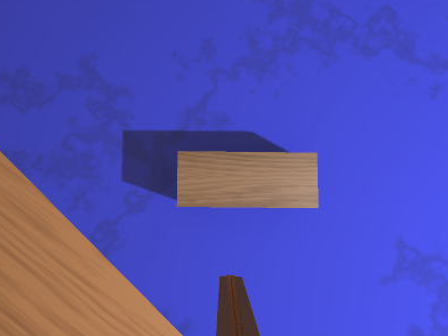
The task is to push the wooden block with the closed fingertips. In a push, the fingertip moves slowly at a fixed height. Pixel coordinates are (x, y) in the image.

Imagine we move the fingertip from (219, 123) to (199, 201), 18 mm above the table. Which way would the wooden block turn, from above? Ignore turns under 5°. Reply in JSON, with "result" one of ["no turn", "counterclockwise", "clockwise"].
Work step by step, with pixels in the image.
In the image, it goes mostly down.
The center of mass is at (243, 179).
The push's line passes left of the center of mass.
Pushing down, left of the center of mass, turns it counterclockwise.
Answer: {"result": "counterclockwise"}
